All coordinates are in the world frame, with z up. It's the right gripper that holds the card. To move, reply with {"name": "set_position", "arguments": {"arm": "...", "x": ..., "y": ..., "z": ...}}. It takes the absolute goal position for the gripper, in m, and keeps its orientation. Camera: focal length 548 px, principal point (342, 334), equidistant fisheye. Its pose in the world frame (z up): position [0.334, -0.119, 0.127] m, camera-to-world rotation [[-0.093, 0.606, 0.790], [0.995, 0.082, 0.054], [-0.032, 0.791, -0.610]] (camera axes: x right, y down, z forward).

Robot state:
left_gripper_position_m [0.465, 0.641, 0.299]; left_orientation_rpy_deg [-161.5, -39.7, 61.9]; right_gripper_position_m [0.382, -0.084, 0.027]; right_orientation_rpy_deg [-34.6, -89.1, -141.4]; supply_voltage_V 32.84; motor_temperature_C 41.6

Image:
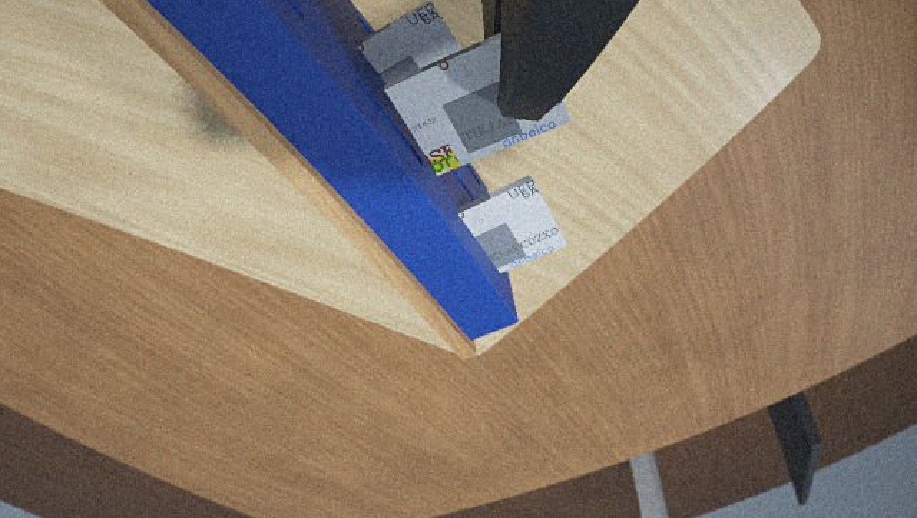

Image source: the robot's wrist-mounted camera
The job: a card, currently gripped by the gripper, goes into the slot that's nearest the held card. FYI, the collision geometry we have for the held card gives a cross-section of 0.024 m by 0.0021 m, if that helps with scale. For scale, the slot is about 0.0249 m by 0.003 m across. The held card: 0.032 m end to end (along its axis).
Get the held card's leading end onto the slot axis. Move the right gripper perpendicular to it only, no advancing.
{"name": "set_position", "arguments": {"arm": "right", "x": 0.379, "y": -0.087, "z": 0.027}}

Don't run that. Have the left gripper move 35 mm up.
{"name": "set_position", "arguments": {"arm": "left", "x": 0.465, "y": 0.641, "z": 0.334}}
